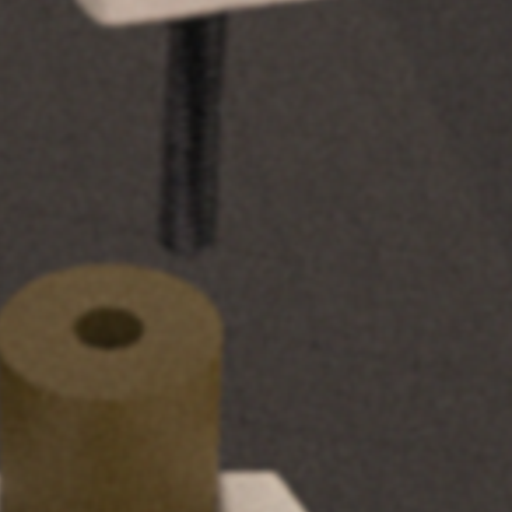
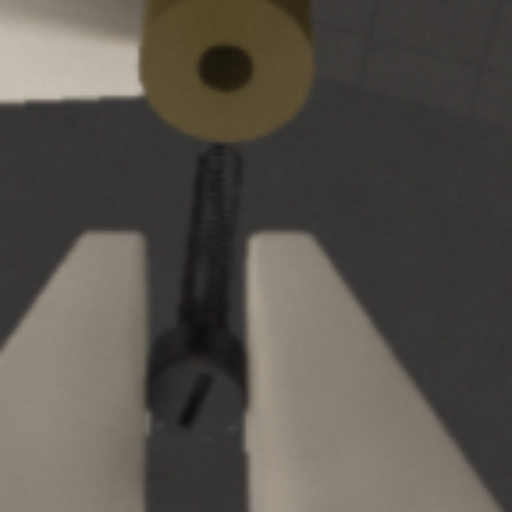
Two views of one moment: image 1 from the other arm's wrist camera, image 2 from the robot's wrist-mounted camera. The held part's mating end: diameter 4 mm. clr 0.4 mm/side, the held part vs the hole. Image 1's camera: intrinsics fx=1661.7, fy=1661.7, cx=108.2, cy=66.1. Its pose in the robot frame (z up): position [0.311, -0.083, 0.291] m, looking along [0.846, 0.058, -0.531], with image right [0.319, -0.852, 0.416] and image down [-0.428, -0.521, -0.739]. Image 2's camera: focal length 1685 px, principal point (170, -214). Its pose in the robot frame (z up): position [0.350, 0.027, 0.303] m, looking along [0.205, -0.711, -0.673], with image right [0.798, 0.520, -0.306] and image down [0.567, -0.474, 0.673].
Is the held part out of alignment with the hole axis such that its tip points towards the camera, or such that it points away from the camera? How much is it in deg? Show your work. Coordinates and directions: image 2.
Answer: If it were straight, the held part would be seen about 36° from end-on
It's seen about 36° from end-on
Its back end leans 36 - 36 = 0°
Answer: 0 degrees
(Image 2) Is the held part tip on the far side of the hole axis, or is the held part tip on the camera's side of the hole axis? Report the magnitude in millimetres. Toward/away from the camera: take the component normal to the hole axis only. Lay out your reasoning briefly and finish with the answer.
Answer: Image 2: tip at (220, 160), hole at (225, 68)
Image 1: tip at (186, 241), hole at (108, 328)
Let g be the gap along the axis, d the offset away from image 2's camera, and s the offset to the right in image 2
s ≈ -0.2 mm
In image 2 it looks 7.7 mm out along the axis: 0.54 g + 0.84 d = 7.7
In image 1 it looks 5.7 mm out along the axis: 0.81 g + 0.18 d + 0.56 s = 5.7
Solving: g = 6.0 mm, d = 5.3 mm
Answer: far side, 5.3 mm
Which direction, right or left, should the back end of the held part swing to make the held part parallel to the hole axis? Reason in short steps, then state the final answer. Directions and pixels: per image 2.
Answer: Tip at (220, 160)
20 mm back along its center line: (203, 323)
If it were straight, that would be at (214, 323)
The difference has a component of 11.3 px left
At about 13.56 px/mm, that's 11.3 / 13.56 = 0.8 mm
Its back end leans asin(0.8 / 20) = 2° that way, so its tip points right
Answer: right
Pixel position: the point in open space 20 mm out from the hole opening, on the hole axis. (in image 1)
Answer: (108, 61)
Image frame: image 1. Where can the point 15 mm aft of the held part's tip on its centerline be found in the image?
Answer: (195, 42)
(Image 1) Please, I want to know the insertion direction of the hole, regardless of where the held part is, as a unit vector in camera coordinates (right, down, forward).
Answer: [0.00, 0.89, 0.45]
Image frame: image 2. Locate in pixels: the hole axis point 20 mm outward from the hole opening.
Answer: (221, 213)
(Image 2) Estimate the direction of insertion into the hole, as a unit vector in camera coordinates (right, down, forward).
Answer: [0.05, -0.40, 0.92]
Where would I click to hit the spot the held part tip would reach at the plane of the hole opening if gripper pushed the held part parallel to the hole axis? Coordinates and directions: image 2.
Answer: (221, 120)
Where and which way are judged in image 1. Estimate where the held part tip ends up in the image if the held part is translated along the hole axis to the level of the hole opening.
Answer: (184, 315)
